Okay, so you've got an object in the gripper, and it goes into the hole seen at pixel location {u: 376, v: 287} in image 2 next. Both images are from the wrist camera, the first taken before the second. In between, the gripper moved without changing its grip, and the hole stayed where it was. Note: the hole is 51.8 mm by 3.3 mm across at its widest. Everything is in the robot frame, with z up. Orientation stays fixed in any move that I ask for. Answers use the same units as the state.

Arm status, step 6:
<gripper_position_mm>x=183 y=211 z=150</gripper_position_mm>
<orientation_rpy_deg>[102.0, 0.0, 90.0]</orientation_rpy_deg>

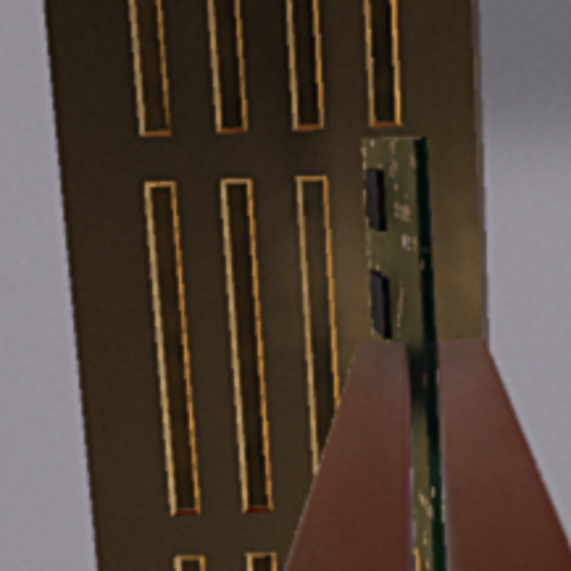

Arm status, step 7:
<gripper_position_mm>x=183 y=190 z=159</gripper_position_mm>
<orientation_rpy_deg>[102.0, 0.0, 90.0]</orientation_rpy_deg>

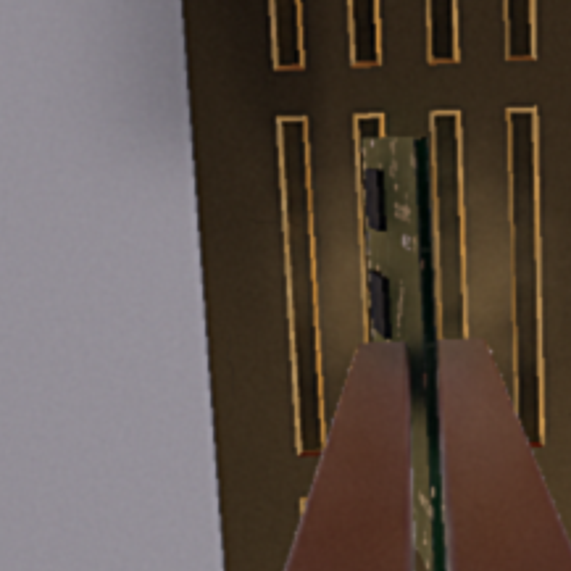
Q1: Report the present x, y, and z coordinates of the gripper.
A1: x=183 y=190 z=159

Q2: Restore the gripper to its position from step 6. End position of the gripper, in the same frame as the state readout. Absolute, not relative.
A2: x=183 y=211 z=150
